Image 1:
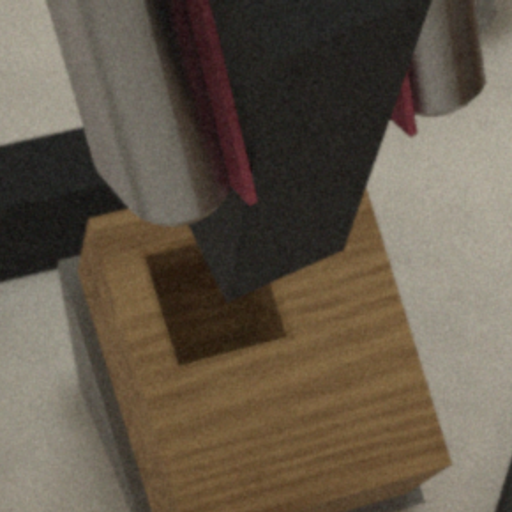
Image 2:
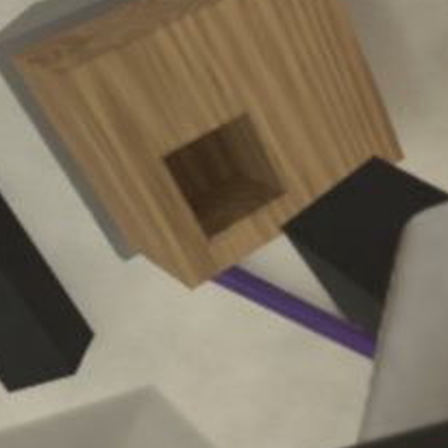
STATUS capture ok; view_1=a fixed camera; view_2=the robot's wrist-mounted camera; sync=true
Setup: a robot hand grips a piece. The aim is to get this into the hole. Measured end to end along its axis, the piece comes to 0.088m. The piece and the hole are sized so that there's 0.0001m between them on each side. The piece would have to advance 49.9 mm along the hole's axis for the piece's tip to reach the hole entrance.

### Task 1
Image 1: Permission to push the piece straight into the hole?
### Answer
No. Tilt the piece's rear end 4.0° right and 3.3° down in the image, pivoting on its tip. Twist it 8.6° clockwise, as seen from its rear end. Then push it straight in.
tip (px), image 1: [256, 218]
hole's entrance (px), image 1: [216, 295]
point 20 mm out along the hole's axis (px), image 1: [231, 267]
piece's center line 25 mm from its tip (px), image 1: [269, 158]
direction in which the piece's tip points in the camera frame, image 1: [-0.15, 0.12, 0.98]
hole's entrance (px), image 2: [229, 176]
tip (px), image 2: [356, 234]
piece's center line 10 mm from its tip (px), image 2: [386, 254]
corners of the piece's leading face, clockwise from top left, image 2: [279, 227], [374, 154], [424, 240], [339, 310]
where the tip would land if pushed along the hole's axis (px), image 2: [229, 177]
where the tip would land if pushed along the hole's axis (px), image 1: [216, 295]
